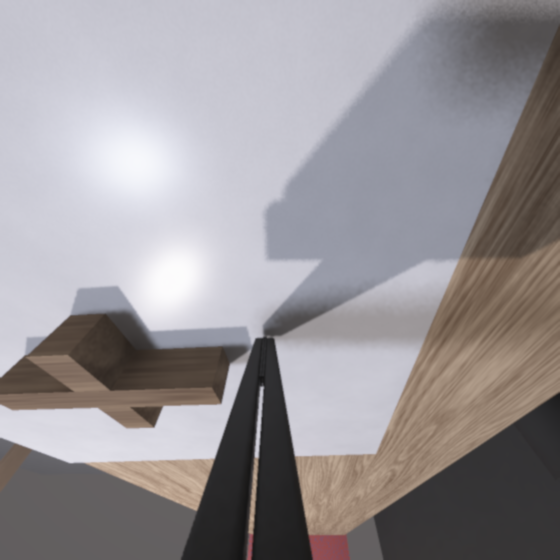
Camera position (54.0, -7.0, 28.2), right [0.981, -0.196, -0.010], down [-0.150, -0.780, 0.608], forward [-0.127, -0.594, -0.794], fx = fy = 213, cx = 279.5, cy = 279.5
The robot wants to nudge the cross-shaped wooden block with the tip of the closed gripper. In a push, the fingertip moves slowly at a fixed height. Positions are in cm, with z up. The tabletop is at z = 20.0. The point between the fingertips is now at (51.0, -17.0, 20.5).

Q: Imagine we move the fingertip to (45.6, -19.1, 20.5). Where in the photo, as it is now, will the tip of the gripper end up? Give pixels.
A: (194, 369)

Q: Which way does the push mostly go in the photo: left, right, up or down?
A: left

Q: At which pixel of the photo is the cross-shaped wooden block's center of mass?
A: (117, 378)

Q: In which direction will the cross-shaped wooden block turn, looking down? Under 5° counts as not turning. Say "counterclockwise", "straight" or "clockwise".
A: clockwise
